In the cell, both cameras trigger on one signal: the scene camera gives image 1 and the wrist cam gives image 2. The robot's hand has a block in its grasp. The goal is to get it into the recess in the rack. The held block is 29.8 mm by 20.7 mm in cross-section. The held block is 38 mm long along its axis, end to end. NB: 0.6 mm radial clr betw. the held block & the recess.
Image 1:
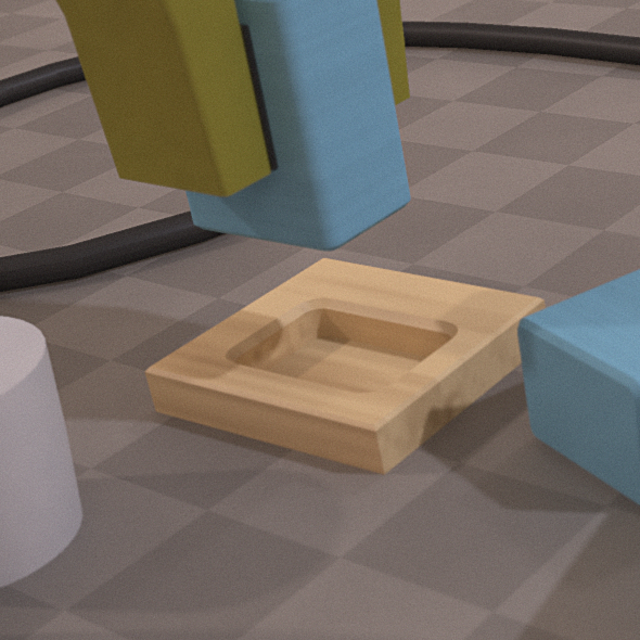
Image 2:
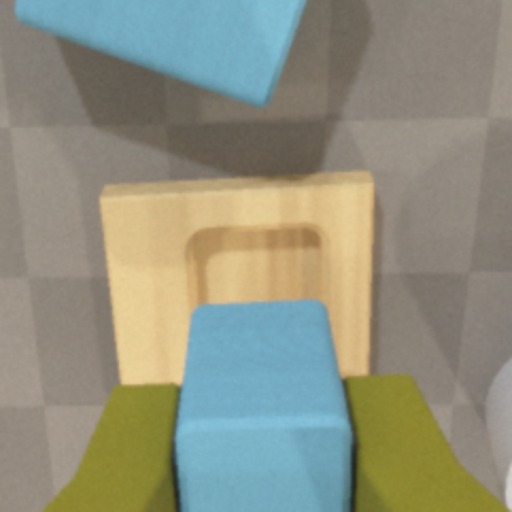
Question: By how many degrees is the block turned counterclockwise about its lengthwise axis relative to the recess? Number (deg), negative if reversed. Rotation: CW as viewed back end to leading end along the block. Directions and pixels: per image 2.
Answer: 0
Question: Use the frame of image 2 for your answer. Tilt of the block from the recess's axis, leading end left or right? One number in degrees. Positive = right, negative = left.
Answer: 0
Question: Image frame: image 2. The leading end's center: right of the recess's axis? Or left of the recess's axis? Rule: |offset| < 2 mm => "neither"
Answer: neither
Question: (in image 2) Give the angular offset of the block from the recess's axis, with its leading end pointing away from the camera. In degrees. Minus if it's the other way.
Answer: 0
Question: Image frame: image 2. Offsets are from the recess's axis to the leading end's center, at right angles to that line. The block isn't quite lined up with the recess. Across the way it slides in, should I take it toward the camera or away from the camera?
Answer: toward
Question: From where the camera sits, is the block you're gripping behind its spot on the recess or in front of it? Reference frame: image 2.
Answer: Behind
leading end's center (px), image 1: (303, 216)
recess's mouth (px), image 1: (341, 342)
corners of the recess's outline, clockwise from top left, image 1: (226, 356), (313, 299), (457, 328), (372, 391)
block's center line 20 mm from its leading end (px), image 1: (276, 92)
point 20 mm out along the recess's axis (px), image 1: (317, 229)
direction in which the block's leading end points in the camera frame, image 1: [0.11, 0.86, 0.50]
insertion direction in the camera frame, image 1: [0.11, 0.86, 0.50]
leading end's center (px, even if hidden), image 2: (261, 388)
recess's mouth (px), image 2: (259, 318)
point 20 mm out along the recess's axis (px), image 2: (261, 368)
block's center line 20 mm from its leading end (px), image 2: (263, 452)
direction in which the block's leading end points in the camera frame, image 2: [0.05, -0.51, 0.86]
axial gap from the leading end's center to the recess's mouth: 21.8 mm
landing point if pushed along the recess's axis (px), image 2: (259, 333)
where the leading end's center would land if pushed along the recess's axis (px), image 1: (329, 339)
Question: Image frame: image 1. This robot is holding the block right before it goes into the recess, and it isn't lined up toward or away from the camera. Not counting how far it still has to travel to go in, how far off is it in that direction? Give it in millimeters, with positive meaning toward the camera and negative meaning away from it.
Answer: -2.0 mm
